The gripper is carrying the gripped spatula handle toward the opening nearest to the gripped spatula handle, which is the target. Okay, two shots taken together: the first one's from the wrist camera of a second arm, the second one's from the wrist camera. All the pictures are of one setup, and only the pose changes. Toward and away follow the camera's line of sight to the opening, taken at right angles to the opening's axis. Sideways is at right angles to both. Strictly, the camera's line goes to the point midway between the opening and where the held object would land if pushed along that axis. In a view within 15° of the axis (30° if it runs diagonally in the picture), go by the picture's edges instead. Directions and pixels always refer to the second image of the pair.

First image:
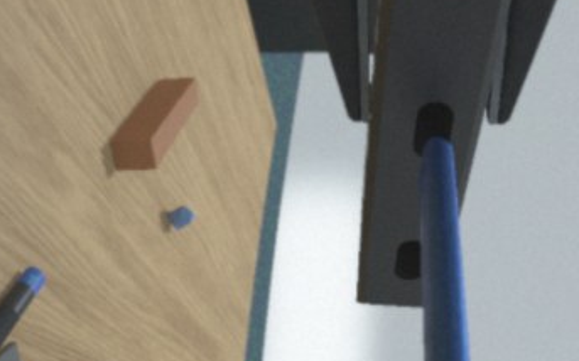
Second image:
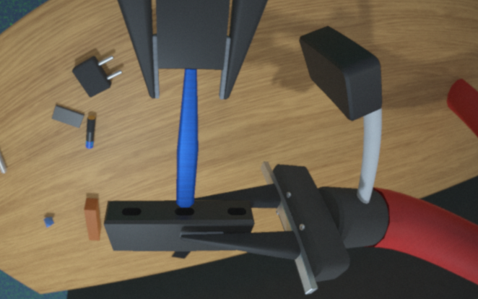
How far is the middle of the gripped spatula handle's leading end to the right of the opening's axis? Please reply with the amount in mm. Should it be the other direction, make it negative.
0.0

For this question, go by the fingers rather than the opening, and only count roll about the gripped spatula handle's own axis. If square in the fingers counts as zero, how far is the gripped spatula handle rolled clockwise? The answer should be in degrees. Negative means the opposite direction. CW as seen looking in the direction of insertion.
0
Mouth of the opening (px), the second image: (184, 211)

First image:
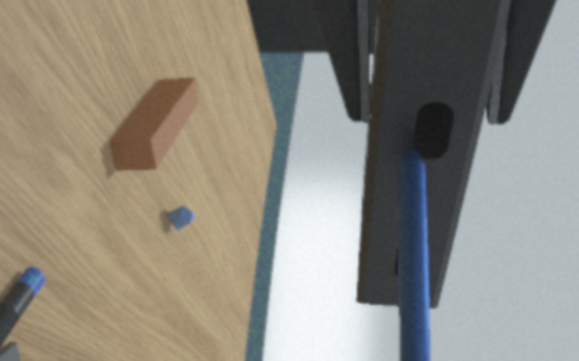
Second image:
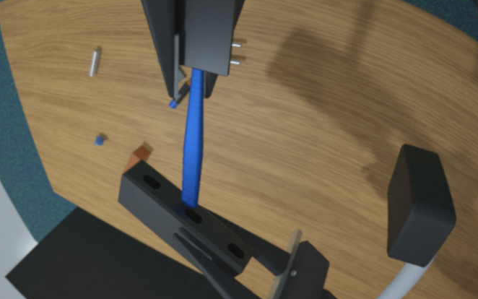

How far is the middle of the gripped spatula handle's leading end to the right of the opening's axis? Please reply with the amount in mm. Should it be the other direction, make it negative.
-6.4

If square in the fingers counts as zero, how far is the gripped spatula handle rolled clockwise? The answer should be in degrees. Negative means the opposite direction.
32
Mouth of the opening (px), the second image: (193, 215)
